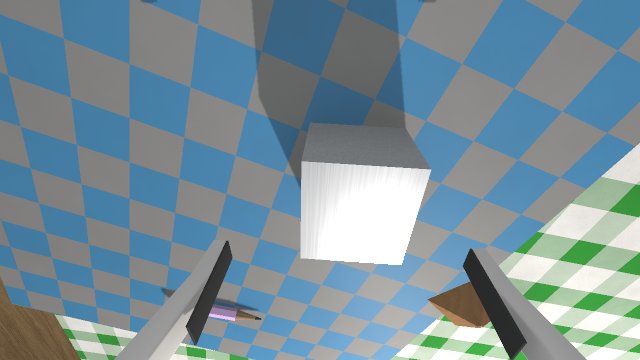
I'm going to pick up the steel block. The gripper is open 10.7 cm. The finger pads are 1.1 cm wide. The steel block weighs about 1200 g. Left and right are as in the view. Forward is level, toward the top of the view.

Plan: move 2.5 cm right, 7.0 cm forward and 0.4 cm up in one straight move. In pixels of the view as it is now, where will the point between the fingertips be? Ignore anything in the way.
(443, 102)

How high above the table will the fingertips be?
6.6 cm

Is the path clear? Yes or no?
Yes

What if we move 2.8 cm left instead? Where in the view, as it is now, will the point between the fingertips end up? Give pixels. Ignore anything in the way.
(284, 250)

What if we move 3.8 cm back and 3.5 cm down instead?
(341, 252)
